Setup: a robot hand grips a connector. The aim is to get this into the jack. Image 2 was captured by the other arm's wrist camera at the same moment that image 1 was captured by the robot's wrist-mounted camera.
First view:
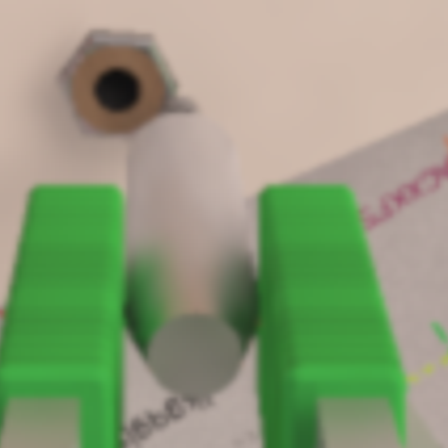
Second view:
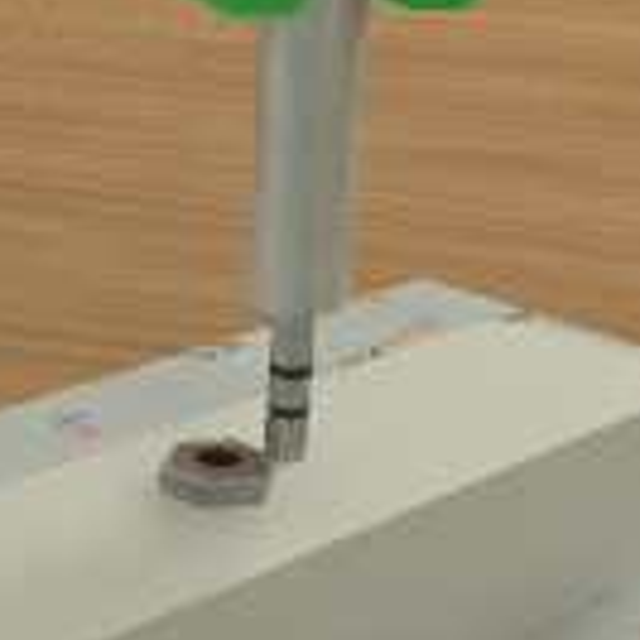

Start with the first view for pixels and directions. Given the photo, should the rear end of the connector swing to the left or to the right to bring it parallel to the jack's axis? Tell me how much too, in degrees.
0°

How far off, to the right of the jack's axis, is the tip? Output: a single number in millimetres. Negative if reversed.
5

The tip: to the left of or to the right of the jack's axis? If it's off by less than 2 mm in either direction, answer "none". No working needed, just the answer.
right

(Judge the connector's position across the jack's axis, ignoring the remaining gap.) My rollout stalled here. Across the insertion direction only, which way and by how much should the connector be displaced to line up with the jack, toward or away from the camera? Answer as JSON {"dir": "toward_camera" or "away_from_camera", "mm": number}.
{"dir": "toward_camera", "mm": 2}

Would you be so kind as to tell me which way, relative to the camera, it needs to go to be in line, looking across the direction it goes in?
Toward the camera
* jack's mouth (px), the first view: (117, 89)
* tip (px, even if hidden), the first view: (179, 113)
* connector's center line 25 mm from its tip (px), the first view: (185, 212)
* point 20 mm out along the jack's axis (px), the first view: (112, 163)
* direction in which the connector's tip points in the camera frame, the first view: [-0.01, -0.30, 0.95]
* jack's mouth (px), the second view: (218, 458)
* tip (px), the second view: (284, 459)
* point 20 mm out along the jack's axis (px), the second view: (229, 226)
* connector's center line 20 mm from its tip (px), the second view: (299, 227)
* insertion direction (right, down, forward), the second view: [-0.05, 0.93, 0.35]
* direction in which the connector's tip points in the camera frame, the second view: [-0.06, 0.93, 0.35]
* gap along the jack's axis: 0 mm
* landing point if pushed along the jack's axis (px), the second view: (284, 461)
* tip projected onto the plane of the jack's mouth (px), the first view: (179, 113)
